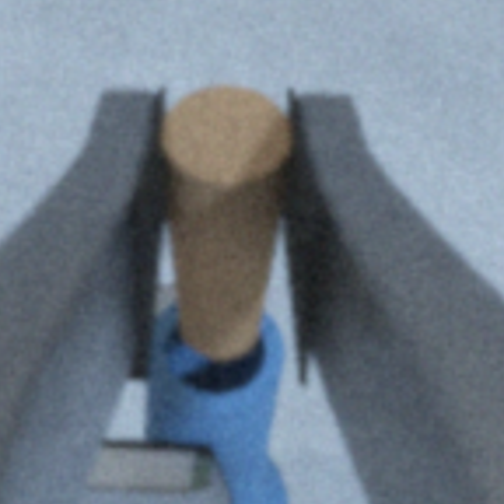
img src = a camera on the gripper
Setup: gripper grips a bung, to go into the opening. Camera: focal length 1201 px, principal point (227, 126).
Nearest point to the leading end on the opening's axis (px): (217, 329)
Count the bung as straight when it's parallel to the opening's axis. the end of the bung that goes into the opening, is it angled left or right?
right
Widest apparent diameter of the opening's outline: 101 px
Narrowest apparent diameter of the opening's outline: 88 px
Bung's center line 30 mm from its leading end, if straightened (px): (234, 184)
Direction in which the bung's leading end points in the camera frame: [-0.02, 0.65, 0.76]
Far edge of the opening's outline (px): (219, 305)
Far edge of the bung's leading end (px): (223, 290)
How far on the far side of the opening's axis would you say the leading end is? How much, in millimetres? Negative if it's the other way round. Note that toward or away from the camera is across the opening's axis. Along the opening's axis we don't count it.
+1
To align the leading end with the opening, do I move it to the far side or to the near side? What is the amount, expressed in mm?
Near side, 1 mm
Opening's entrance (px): (215, 349)
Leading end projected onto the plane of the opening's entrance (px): (218, 343)
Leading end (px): (220, 323)
